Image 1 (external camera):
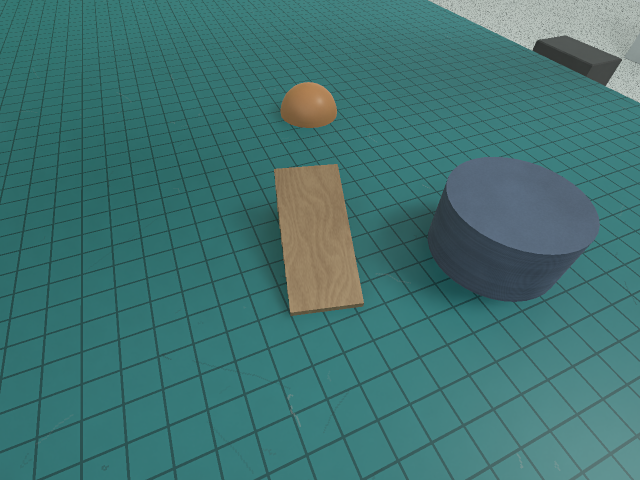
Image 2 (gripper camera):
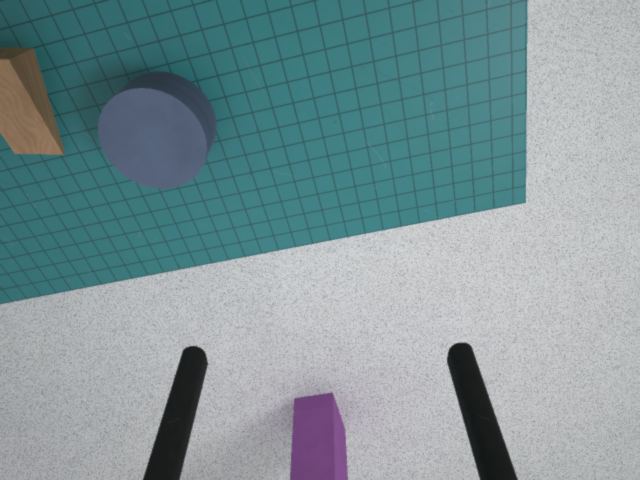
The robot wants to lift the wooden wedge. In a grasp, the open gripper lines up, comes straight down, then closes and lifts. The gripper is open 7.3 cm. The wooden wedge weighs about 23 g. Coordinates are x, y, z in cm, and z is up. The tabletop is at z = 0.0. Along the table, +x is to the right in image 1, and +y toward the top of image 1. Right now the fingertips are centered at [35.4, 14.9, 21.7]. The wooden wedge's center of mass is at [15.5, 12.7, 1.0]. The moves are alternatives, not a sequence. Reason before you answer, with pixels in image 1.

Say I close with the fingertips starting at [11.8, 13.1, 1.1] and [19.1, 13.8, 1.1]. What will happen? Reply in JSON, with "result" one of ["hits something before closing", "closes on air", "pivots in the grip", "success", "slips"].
Open fingertips: [242, 217] and [379, 210]
Their height above the table: 1.1 cm
Way in: clear.
The fingers overlap it by 1.4 cm from their tips.
Width at the pads: 3.3 cm
Once gripped, the pads press on it head-on.
Weight: about 23 g
Center of mass: [312, 226], 0.8 cm horizontally from the middle of where it's gripped
The pads can hold that.
Answer: {"result": "success"}

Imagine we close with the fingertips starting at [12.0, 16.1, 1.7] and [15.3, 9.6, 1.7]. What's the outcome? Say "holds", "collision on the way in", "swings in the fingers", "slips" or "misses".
Open fingertips: [251, 172] and [308, 264]
Their height above the table: 1.7 cm
Way in: clear.
The fingers overlap it by 0.9 cm from their tips.
They meet a corner or a slope.
That's too steep for friction to hold.
Answer: slips

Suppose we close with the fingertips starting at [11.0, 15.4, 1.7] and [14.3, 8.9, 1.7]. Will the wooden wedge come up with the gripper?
Open fingertips: [232, 180] and [284, 276]
Their height above the table: 1.7 cm
Way in: clear.
Between the pads: nothing. They close 0.4 cm to the side of it.
Answer: No.
